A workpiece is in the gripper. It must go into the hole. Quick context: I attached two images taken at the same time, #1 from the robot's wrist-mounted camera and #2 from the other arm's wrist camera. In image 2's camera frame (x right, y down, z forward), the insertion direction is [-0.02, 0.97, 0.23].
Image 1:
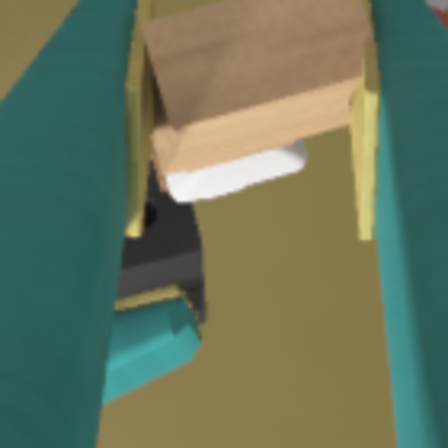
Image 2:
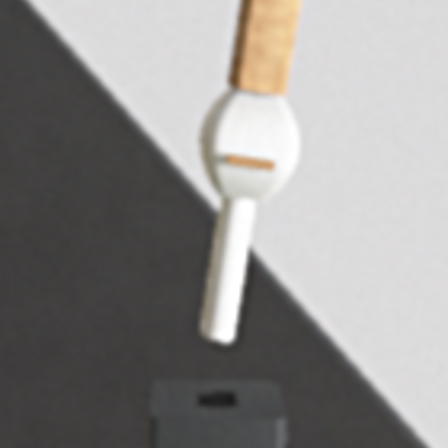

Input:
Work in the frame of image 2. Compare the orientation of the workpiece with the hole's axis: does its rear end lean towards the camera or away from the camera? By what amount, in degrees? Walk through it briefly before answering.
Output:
If it were straight, the workpiece would be seen about 79° from end-on
It's seen about 82° from end-on
Its rear end leans 82 - 79 = 3° away from the camera, so its leading end points towards the camera
Final answer: Away, 3 deg
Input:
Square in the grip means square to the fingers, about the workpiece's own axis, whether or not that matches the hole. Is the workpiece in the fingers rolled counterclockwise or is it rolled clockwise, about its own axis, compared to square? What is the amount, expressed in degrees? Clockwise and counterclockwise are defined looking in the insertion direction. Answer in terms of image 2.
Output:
Counterclockwise, 18 deg
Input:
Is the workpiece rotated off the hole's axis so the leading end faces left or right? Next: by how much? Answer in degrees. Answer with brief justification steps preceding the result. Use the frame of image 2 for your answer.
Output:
Leading end at (216, 334)
20 mm back along its center line: (251, 114)
If it were straight, that would be at (220, 112)
The difference has a component of 30.7 px right
At about 11.26 px/mm, that's 30.7 / 11.26 = 2.7 mm
Its rear end leans asin(2.7 / 20) = 8° that way, so its leading end points left
Final answer: Left, 8 deg
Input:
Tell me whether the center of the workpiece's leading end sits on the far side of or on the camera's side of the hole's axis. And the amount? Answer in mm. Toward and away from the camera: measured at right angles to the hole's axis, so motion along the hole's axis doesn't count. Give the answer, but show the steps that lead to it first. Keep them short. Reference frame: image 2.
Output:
Image 2: leading end at (216, 334), hole at (217, 398)
Image 1: leading end at (220, 182), hole at (124, 216)
Let g be the gap along the axis, d the offset away from image 2's camera, and s the offset to the right in image 2
s ≈ -0.2 mm
In image 2 it looks 5.8 mm out along the axis: 0.98 g + 0.22 d = 5.8
In image 1 it looks 10.8 mm across the axis (right is positive): 1.0 d + 0.05 s = 10.8
Solving: g = 3.5 mm, d = 10.8 mm
Final answer: Far side, 10.8 mm
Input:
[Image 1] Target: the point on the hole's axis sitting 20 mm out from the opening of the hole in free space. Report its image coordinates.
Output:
(114, 155)
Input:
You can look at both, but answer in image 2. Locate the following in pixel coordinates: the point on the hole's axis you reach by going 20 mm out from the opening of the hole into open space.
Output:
(222, 165)
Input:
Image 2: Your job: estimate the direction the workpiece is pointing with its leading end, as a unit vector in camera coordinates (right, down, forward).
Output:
[-0.16, 0.97, 0.19]
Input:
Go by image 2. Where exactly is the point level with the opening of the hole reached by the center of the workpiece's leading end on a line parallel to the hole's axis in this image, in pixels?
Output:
(215, 373)
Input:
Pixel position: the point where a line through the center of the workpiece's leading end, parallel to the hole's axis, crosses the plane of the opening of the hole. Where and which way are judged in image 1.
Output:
(220, 193)
